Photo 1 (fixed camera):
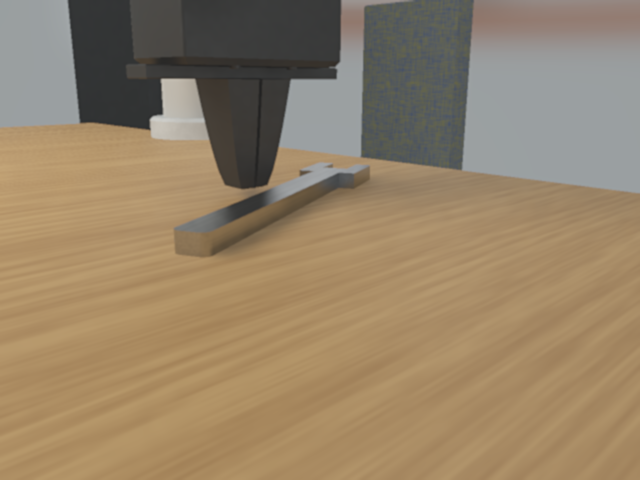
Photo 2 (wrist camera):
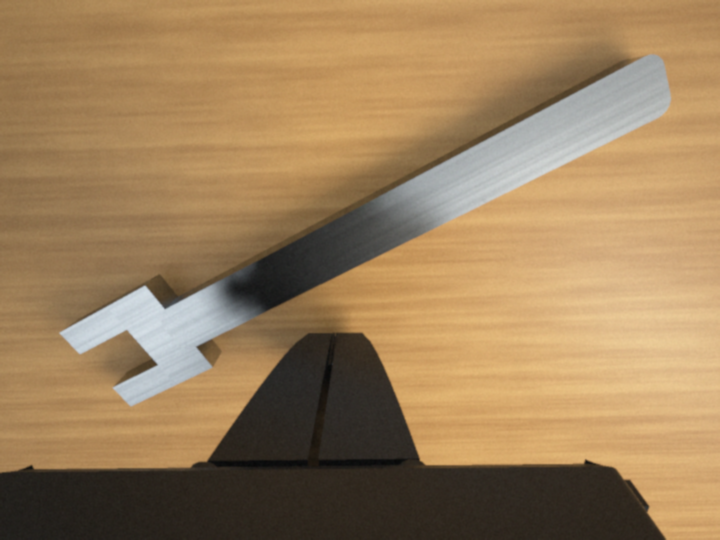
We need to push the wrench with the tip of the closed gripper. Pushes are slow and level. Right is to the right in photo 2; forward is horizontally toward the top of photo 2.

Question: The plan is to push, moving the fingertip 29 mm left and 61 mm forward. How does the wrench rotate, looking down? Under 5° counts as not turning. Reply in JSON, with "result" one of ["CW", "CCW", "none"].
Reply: {"result": "CW"}

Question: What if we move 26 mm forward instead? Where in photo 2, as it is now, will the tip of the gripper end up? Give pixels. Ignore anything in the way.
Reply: (334, 275)
